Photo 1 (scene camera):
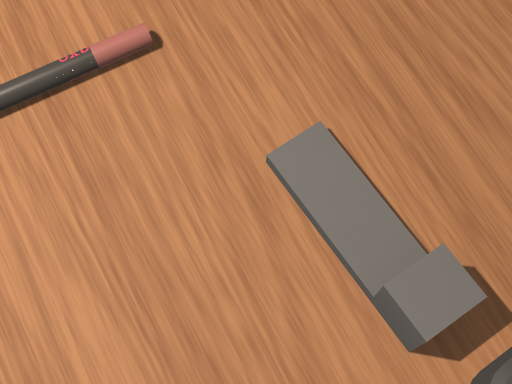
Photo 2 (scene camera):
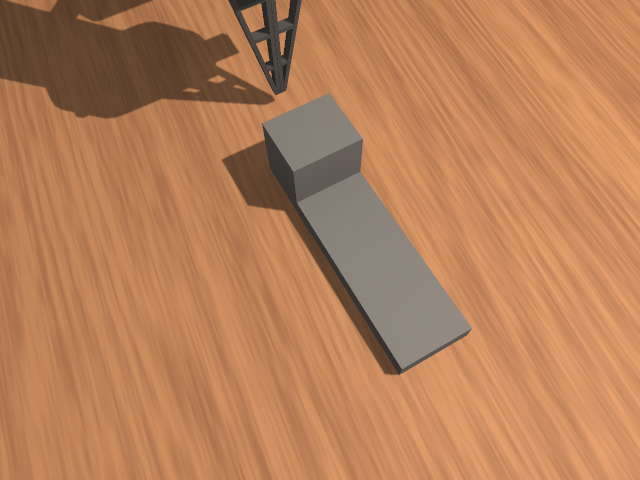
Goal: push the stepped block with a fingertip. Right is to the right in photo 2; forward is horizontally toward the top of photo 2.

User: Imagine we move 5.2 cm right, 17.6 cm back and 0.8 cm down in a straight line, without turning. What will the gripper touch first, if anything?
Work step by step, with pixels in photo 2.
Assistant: Path of the gripper's tip: (279, 90) to (370, 366)
Height above the table: 1.2 cm to 0.4 cm
After 4.2 cm, a finger hits the stepped block at (299, 107).
Answer: The stepped block
